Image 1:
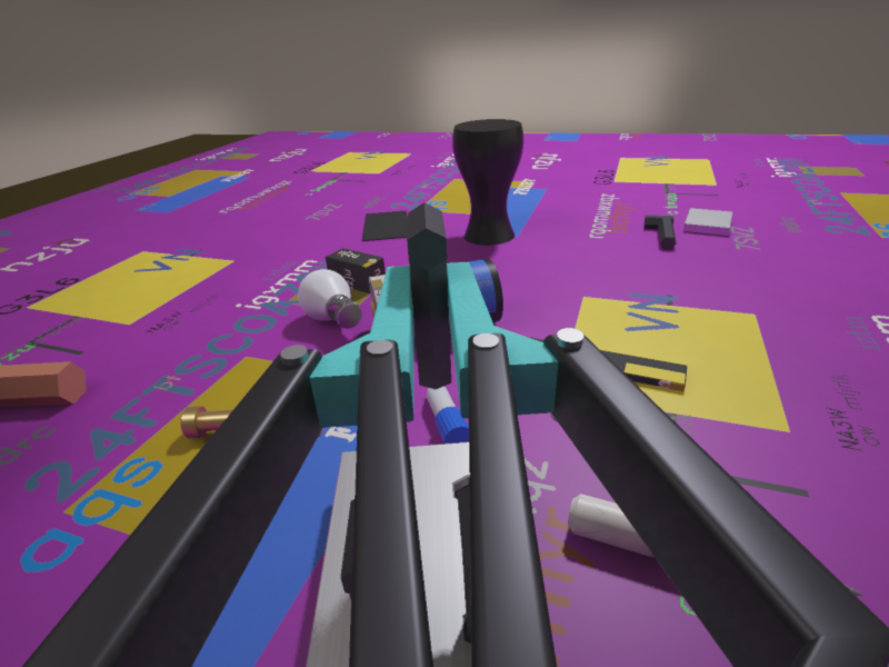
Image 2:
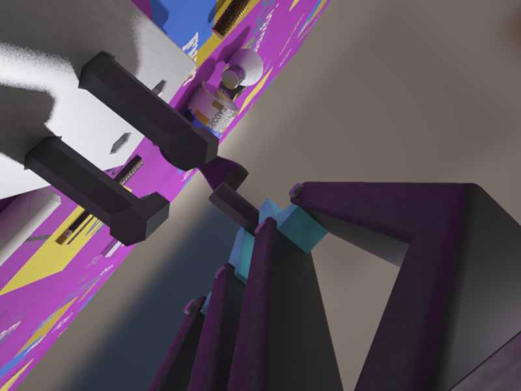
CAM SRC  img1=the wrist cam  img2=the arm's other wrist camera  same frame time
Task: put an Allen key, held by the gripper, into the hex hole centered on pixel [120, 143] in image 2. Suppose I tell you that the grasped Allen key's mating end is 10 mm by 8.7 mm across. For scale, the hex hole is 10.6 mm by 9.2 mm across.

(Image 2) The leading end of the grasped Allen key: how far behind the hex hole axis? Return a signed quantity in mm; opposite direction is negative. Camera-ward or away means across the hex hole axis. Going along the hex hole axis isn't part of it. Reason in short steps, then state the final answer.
Image 2: tip at (215, 189), hex hole at (120, 143)
Image 1: tip at (435, 380), hex hole at (469, 488)
Let g be the gap along the axis, d the offset away from image 2's camera, and s the offset downward in image 2
s ≈ -8.4 mm
In image 2 it looks 37.2 mm out along the axis: 0.96 g + 0.29 d + 0.01 s = 37.2
In image 1 it looks 28.3 mm out along the axis: 0.67 g + 0.72 d - 0.18 s = 28.3
Solving: g = 38.4 mm, d = 1.5 mm
=> +1.5

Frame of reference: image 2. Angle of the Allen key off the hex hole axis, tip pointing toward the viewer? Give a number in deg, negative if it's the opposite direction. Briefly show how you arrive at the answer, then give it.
If it were straight, the Allen key would be seen about 91° from end-on
It's seen about 91° from end-on
Its tail end leans 91 - 91 = 0°
=> 0

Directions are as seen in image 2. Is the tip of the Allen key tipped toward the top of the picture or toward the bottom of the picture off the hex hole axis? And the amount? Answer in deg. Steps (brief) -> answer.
Tip at (215, 189)
20 mm back along its center line: (253, 220)
If it were straight, that would be at (253, 220)
The difference has a component of 0.8 px toward the bottom of the picture
At about 2.44 px/mm, that's 0.8 / 2.44 = 0.3 mm
Its tail end leans asin(0.3 / 20) = 1° that way, so its tip points toward the top of the picture
=> 1° up

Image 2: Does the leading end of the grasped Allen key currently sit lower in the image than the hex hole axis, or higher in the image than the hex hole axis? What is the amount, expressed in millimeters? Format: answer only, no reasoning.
8.4 mm higher
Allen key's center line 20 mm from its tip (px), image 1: (431, 315)
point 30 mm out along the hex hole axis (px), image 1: (465, 411)
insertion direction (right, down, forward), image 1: [0.06, 0.85, 0.52]
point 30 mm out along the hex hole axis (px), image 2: (184, 192)
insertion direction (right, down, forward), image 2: [-0.77, -0.62, -0.14]
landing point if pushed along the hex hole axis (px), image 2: (136, 127)
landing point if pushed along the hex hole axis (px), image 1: (443, 480)
